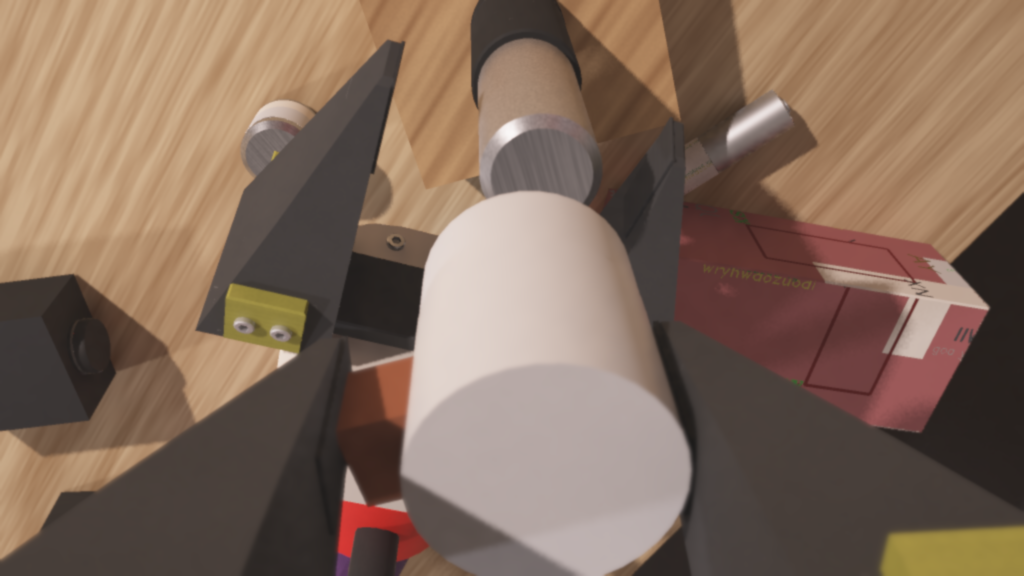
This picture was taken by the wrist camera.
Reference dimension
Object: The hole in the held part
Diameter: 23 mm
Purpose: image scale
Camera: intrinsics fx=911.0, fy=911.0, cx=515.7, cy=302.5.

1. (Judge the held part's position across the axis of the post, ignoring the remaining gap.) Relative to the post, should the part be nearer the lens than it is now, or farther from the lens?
Nearer

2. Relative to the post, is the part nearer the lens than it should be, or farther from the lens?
Farther

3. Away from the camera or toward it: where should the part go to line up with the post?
Toward it

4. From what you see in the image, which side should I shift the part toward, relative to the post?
The right
